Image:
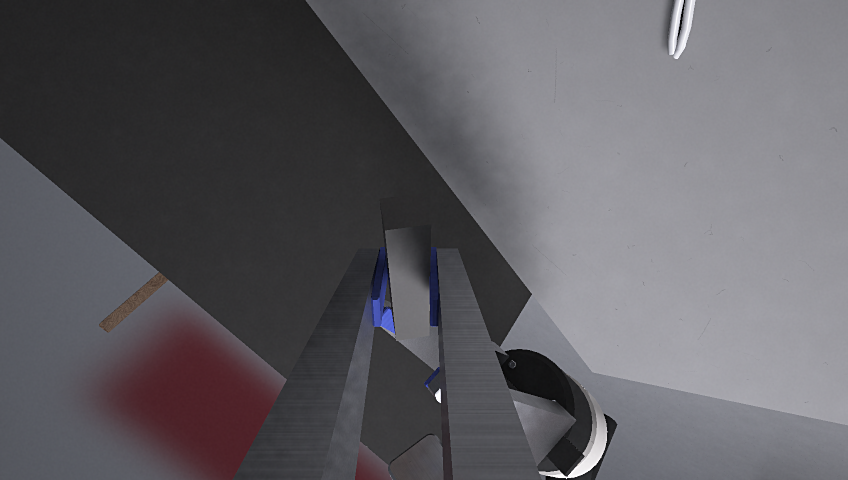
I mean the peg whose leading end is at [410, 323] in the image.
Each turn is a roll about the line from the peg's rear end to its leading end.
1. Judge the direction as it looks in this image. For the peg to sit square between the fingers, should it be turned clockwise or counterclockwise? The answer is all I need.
Clockwise

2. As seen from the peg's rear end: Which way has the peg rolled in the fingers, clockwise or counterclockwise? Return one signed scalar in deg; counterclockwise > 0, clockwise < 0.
10
